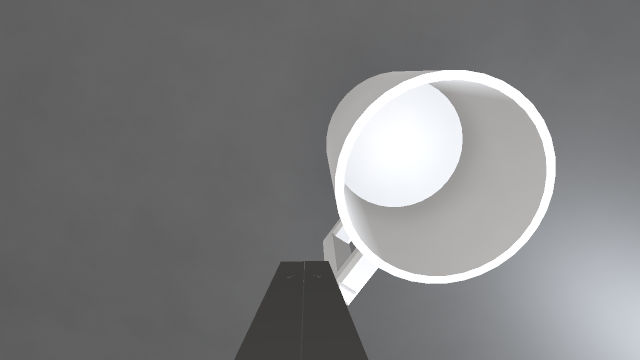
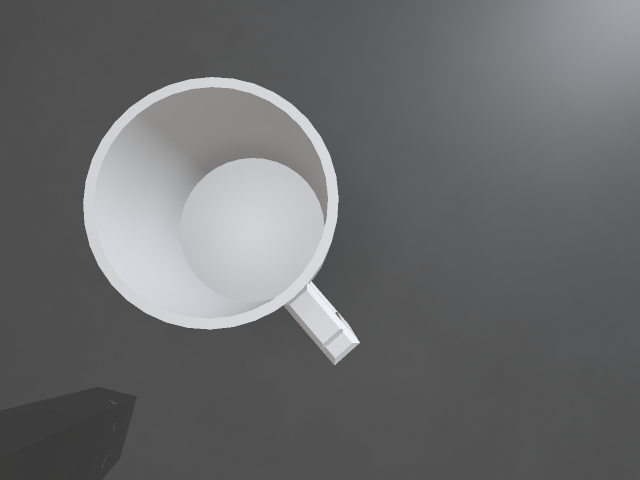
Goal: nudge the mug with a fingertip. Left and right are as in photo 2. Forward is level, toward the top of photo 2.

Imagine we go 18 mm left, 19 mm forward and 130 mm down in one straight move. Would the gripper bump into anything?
Yes
